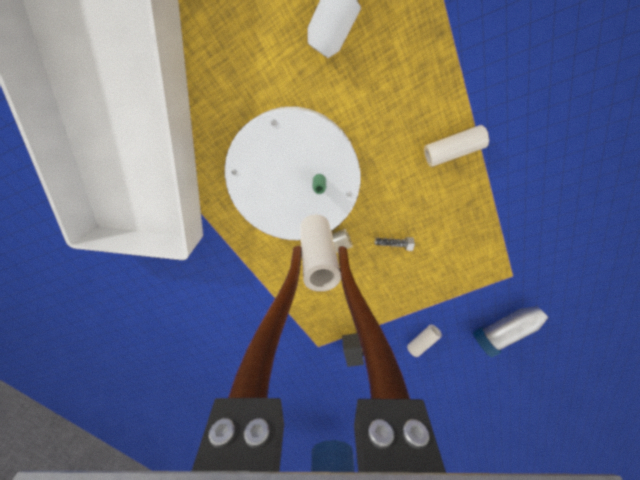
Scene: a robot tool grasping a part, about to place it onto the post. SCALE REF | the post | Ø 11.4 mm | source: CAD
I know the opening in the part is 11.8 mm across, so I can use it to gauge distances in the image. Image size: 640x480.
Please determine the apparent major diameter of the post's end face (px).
12 px

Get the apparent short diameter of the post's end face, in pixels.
11 px

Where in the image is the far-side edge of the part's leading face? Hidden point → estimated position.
(314, 238)

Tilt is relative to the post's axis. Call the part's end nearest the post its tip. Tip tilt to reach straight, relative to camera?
6° away from the camera.

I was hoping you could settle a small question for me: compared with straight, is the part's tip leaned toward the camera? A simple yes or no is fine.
Yes

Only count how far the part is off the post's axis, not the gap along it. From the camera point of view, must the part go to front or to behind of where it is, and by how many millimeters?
To front, 2 mm

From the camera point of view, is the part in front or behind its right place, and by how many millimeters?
Behind, 2 mm

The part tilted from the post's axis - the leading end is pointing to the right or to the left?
left

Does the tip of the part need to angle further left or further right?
Further right

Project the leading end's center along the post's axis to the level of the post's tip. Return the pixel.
(316, 191)

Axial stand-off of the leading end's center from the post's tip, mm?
55 mm

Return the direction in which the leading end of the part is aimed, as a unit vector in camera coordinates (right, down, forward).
[-0.09, -0.60, 0.79]

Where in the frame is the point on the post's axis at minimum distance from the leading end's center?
(318, 223)

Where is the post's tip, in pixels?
(319, 189)

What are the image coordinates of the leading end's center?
(315, 226)

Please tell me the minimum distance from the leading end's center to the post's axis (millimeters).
3 mm
